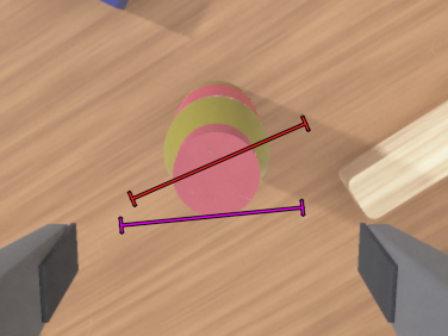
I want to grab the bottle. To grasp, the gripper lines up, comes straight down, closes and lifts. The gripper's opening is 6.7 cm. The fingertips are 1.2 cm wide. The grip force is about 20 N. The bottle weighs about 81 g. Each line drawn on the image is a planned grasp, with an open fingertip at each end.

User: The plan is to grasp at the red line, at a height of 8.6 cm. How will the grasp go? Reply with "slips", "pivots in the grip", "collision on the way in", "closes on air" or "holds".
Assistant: holds
